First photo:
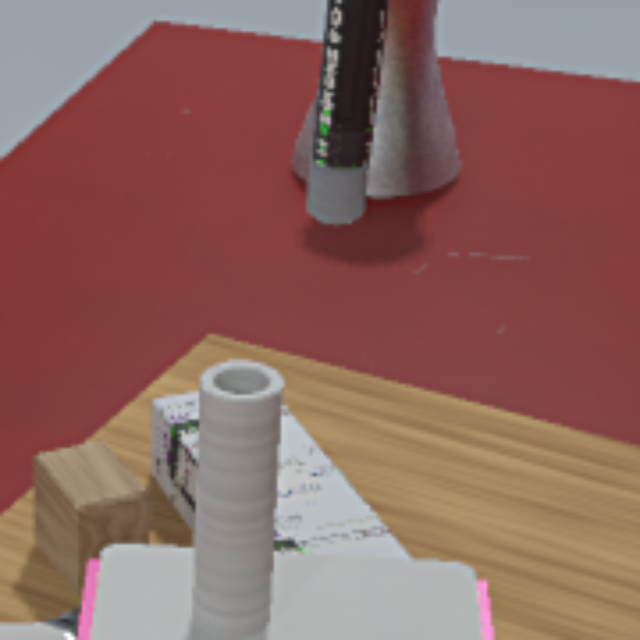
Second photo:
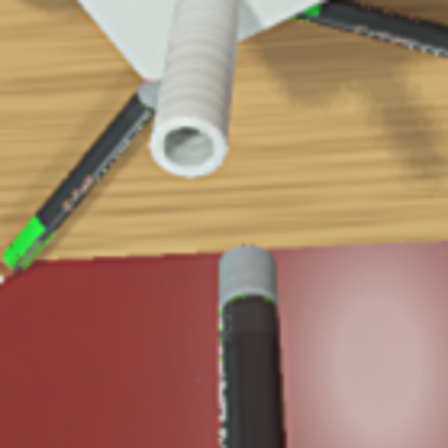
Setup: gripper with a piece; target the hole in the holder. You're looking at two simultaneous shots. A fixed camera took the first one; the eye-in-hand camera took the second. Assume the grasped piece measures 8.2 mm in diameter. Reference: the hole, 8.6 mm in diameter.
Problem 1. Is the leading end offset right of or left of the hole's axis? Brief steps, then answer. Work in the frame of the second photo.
Leading end at [247, 260], hole at [188, 149]
Gap along the axis ≈ 29.0 mm
Pushed straight in, it lands at [257, 129]
Its miss has a component of 66.6 px right
Scale that way ≈ 6.22 px/mm
Offset = 66.6 / 6.22 = 10.7 mm
So: Right

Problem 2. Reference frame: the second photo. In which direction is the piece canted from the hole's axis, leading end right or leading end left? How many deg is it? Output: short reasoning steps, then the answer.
Leading end at [247, 260]
20 mm back along its center line: [251, 376]
If it were straight, that would be at [239, 371]
The difference has a component of 13.3 px right
At about 7.69 px/mm, that's 13.3 / 7.69 = 1.7 mm
Its back end leans asin(1.7 / 20) = 5° that way, so its leading end points left
So: 5° left

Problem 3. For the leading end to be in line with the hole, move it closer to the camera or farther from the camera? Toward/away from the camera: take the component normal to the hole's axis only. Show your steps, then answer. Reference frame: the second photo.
The second photo: leading end at [247, 260], hole at [188, 149]
The first photo: leading end at [334, 213], hole at [241, 379]
Let g be the gap along the axis, d the offset away from the second photo's camera, and s the offset to the right in the second photo
s ≈ 10.7 mm
In the second photo it looks 14.3 mm out along the axis: 0.65 g + 0.76 d - 0.03 s = 14.3
In the first photo it looks 24.2 mm out along the axis: 0.87 g - 0.39 d - 0.3 s = 24.2
Solving: g = 29.0 mm, d = -5.6 mm
So: Farther
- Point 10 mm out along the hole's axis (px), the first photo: [244, 321]
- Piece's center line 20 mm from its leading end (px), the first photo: [348, 89]
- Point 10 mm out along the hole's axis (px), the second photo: [182, 190]
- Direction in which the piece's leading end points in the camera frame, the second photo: [-0.01, -0.63, 0.77]
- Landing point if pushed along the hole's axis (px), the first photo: [322, 389]

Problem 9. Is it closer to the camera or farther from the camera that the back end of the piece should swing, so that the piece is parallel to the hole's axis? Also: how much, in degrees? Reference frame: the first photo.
5° farther

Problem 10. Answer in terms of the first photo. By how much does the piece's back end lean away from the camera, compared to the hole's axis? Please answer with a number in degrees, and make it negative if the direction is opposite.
-5

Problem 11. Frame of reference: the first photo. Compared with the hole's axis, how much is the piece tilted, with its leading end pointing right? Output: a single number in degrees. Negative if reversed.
-2

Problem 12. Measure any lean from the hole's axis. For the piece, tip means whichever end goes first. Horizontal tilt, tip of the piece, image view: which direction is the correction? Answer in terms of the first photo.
Right
